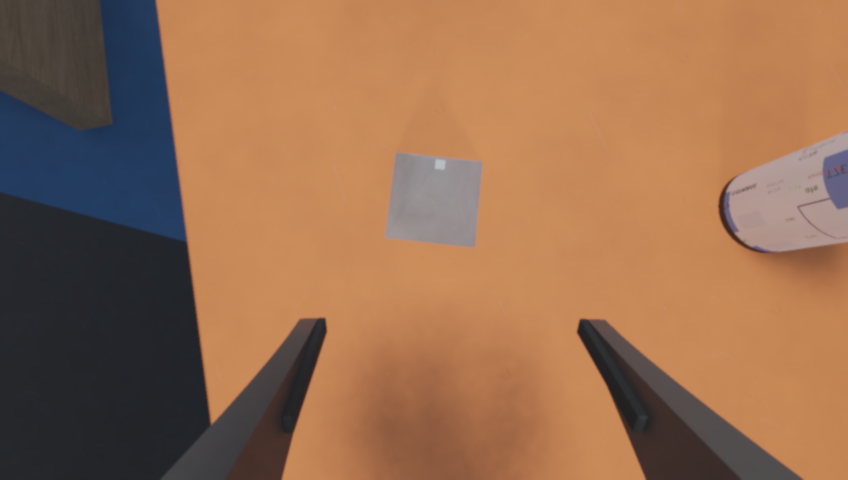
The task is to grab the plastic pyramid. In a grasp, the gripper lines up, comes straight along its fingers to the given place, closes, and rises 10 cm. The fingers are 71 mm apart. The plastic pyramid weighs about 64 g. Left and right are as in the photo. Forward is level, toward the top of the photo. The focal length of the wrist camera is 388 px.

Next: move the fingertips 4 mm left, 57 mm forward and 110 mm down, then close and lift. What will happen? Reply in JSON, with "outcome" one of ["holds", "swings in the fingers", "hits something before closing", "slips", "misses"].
{"outcome": "holds"}

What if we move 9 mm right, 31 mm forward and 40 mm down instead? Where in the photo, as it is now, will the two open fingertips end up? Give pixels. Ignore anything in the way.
[375, 238] and [553, 239]

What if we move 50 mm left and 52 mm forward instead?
[166, 148] and [402, 150]

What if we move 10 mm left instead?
[290, 324] and [541, 324]

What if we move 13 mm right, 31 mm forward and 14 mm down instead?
[379, 227] and [592, 228]
